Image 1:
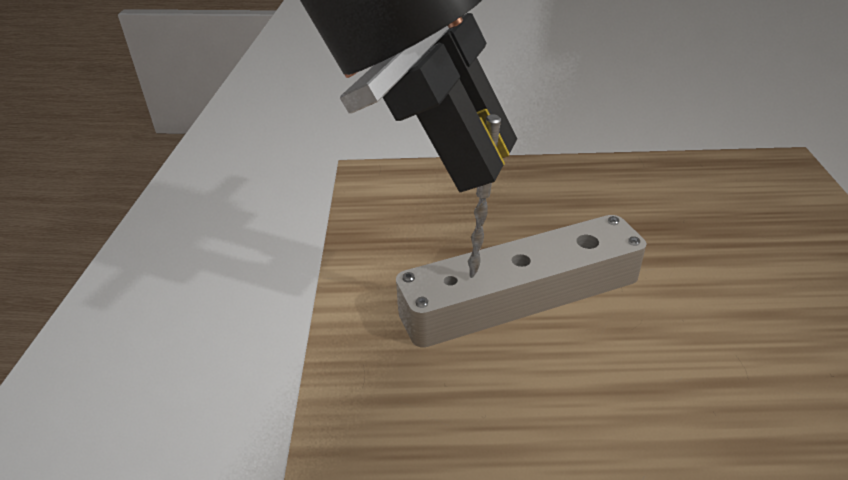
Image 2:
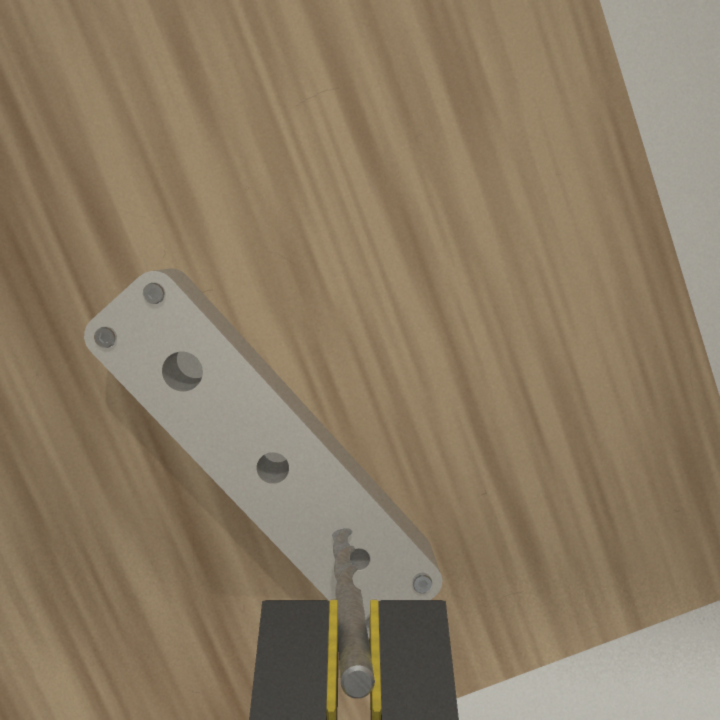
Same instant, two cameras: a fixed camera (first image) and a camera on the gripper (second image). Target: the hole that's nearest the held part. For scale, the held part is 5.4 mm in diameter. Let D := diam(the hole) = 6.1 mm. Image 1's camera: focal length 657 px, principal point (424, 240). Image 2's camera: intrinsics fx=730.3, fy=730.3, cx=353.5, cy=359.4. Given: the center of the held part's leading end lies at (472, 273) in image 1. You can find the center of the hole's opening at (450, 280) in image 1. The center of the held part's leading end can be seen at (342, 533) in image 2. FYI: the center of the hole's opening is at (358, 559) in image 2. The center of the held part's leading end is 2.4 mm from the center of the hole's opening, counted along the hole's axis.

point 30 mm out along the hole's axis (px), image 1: (450, 225)
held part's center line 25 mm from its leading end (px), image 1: (478, 229)
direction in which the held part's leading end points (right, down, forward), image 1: [-0.05, 0.75, 0.66]
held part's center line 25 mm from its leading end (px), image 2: (345, 567)
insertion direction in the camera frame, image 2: [-0.04, -0.15, 0.99]
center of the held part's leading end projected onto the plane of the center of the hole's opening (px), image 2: (342, 529)
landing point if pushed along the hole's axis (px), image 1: (472, 278)
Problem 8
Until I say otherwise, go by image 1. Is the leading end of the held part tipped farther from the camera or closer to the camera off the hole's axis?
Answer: farther
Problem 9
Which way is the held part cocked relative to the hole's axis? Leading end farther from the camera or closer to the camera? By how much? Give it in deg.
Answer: 2° farther
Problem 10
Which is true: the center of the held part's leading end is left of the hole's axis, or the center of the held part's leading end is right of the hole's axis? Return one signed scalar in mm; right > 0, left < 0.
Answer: 9.4
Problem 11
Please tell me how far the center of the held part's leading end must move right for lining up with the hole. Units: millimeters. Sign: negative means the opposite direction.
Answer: -9.4
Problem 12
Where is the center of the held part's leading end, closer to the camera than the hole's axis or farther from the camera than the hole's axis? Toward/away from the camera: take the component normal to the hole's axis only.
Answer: farther
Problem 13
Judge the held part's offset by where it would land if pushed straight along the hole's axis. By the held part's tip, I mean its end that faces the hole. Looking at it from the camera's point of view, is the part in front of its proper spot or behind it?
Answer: behind
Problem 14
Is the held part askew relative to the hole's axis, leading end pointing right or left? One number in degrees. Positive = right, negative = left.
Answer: -4
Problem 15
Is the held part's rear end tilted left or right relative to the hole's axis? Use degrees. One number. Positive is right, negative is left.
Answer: 4
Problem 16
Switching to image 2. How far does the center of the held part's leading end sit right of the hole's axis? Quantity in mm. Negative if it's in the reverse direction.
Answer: -3.7
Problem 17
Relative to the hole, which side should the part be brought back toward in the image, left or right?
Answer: Right
